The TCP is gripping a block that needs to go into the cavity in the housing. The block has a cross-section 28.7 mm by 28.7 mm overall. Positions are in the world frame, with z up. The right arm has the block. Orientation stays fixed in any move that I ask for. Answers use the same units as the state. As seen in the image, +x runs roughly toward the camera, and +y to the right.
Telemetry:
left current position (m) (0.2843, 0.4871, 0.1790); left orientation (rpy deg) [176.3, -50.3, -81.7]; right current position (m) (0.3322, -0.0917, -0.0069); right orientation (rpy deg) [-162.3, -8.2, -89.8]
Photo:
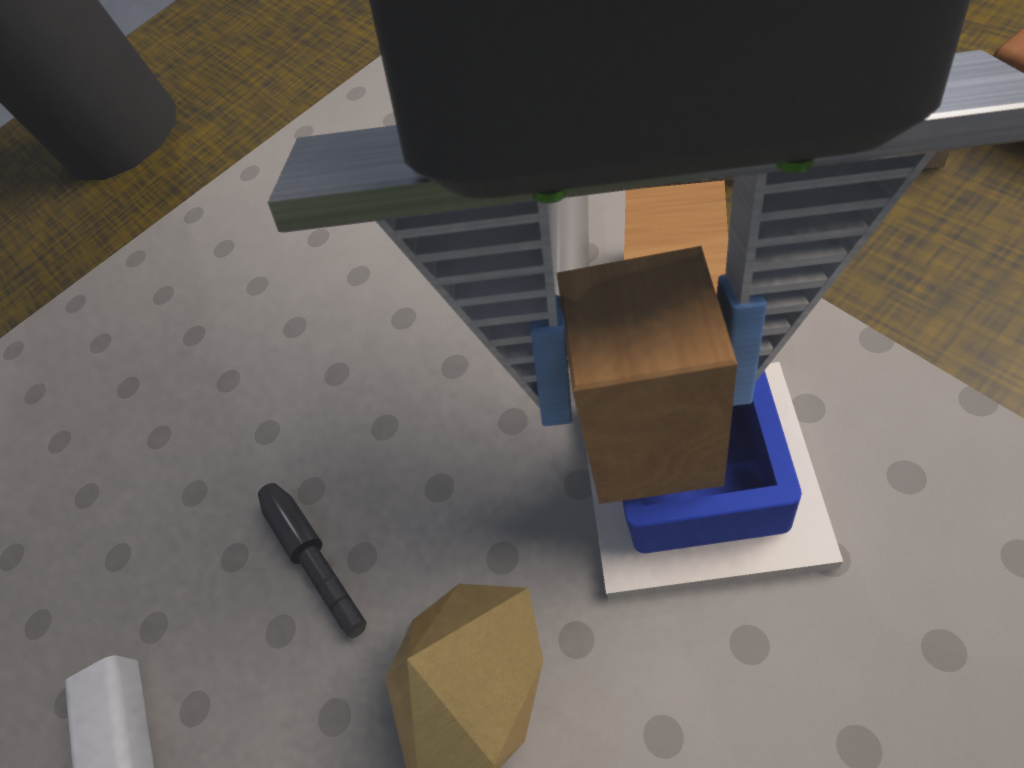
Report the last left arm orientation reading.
[176.3, -50.3, -81.7]
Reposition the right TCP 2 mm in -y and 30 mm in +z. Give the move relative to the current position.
(0.0000, -0.0020, 0.0300)
